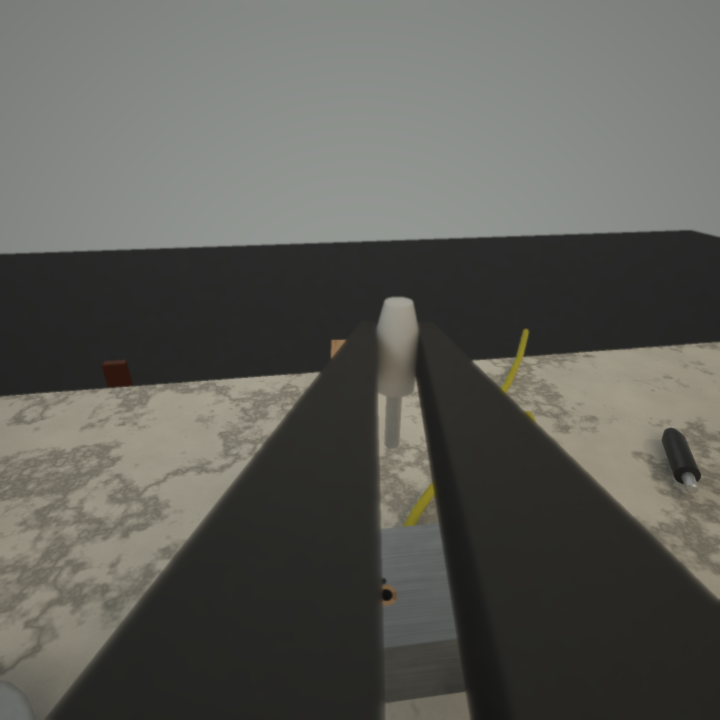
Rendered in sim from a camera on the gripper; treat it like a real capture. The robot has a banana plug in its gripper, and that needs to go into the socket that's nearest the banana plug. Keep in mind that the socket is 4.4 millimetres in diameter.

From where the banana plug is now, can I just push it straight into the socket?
Yes. It's lined up and straight, so guide it straight in.
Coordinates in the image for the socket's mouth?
(385, 595)
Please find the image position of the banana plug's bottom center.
(391, 445)
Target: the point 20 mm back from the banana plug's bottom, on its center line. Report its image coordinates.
(394, 380)
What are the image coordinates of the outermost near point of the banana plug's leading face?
(391, 449)
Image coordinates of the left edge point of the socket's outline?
(379, 594)
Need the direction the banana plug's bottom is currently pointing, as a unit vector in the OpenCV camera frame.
[-0.01, 0.89, 0.46]
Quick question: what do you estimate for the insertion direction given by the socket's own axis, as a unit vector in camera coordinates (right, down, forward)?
[0.00, 0.89, 0.45]
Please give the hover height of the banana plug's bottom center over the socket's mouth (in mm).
59.7
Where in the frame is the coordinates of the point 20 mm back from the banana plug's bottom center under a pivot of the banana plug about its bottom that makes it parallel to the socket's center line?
(394, 379)
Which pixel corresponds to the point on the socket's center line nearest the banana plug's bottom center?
(392, 446)
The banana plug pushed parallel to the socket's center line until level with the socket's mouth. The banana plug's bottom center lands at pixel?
(385, 594)
